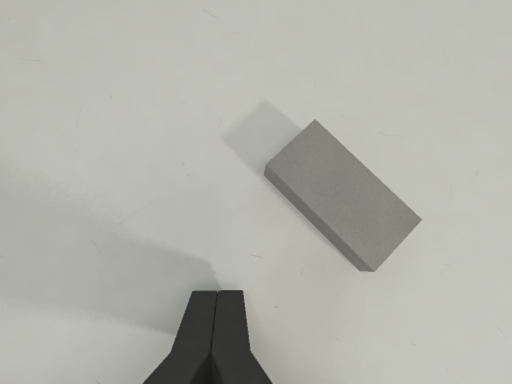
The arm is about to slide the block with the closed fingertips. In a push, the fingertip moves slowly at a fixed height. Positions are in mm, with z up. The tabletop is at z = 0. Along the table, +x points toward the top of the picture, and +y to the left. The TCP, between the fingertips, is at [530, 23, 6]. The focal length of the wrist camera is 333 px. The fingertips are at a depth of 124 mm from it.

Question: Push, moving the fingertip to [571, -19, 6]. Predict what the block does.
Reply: It slides along with almost no turn.
